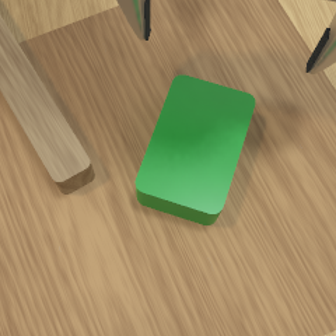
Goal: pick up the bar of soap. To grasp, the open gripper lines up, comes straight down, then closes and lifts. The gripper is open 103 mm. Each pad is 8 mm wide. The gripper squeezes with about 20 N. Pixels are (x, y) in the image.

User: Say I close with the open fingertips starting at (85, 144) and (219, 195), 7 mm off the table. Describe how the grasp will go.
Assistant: A finger hits the bar of soap on the way in.
